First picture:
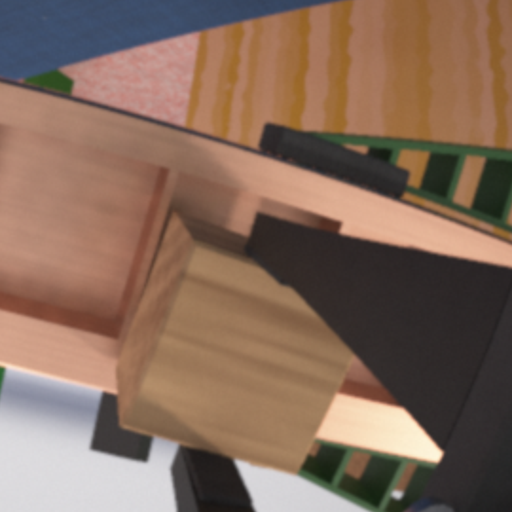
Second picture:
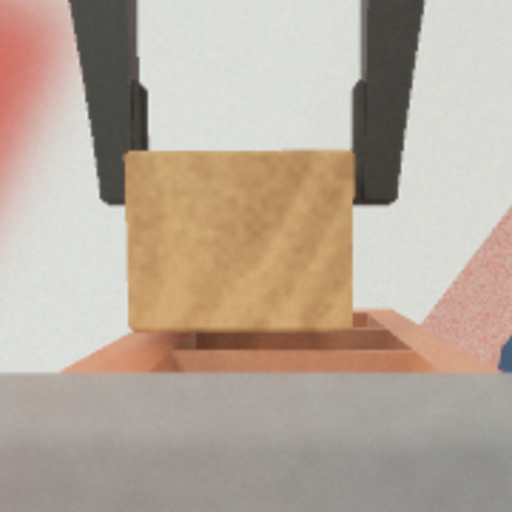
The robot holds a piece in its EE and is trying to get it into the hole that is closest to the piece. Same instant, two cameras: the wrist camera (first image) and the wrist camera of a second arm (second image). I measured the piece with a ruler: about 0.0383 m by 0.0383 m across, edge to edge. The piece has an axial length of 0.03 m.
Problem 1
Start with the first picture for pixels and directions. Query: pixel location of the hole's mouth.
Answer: (236, 282)
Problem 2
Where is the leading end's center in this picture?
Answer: (222, 316)
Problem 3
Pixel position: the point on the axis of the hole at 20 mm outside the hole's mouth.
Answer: (259, 310)
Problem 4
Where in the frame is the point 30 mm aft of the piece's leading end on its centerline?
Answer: (250, 368)
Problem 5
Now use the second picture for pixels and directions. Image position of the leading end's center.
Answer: (249, 327)
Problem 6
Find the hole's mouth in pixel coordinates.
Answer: (291, 337)
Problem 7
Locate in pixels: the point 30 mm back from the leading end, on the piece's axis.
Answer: (248, 166)
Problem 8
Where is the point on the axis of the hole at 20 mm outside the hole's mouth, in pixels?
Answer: (292, 230)
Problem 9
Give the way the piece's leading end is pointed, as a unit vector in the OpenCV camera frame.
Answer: [0.00, 0.99, 0.14]
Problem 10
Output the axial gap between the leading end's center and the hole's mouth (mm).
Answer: 1.9 mm
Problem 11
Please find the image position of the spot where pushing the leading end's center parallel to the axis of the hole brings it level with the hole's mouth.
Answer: (249, 336)
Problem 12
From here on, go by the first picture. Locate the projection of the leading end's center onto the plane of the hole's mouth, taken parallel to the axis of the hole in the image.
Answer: (220, 313)
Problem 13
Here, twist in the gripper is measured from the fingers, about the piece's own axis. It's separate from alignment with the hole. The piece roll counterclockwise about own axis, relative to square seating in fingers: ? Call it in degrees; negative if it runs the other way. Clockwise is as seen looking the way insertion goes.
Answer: -4
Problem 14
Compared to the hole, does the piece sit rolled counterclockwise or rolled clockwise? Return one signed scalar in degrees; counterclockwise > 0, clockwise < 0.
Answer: -3
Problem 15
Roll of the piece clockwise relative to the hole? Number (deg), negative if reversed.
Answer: +3
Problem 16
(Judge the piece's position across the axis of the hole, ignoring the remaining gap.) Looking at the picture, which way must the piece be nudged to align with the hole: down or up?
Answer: Up
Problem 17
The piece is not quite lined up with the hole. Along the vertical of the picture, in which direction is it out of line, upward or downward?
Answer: Downward
